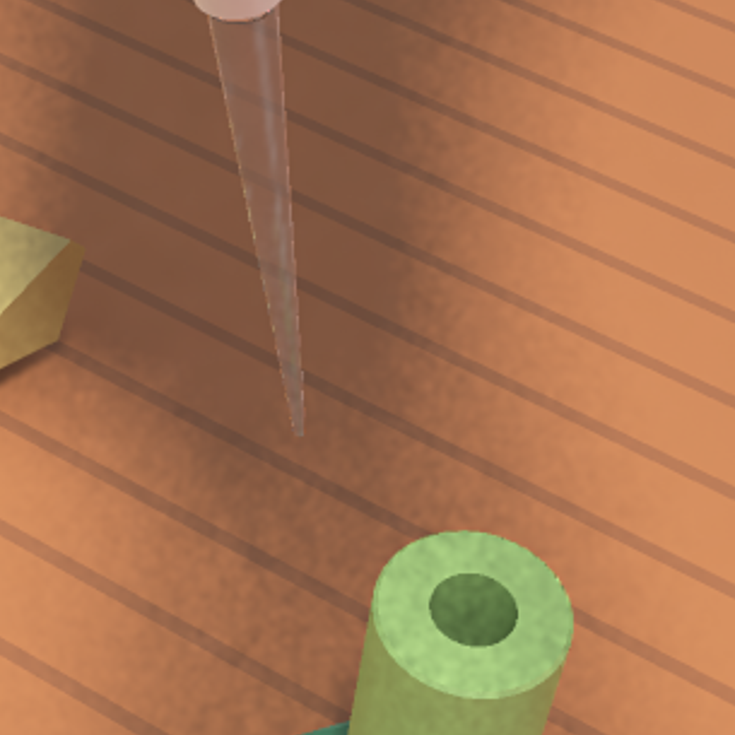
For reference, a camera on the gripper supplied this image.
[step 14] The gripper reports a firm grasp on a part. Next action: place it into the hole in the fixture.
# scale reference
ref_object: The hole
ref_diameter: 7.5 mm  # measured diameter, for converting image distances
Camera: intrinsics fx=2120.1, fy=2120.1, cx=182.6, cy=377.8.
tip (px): (299,432)
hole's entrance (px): (473,609)
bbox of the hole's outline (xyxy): [429, 573, 517, 647]
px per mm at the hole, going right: 12.1
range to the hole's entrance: 18.0 cm
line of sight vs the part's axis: 42°
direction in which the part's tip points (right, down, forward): [0.13, 0.69, 0.72]
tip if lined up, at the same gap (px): (477,594)
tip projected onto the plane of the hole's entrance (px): (297,447)
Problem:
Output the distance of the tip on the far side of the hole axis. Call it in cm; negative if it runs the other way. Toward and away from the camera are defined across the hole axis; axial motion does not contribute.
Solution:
1.36
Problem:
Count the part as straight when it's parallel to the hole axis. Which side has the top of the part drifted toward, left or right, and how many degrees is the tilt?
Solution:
Left, 10°
